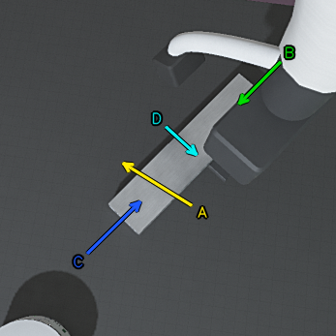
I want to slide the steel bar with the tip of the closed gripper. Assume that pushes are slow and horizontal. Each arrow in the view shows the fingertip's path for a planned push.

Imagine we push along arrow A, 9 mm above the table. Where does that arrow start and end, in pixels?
From [190, 205] to [124, 163]

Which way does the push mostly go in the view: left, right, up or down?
left

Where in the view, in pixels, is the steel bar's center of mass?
[189, 153]

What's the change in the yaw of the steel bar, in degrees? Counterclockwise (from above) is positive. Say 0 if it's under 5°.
-36
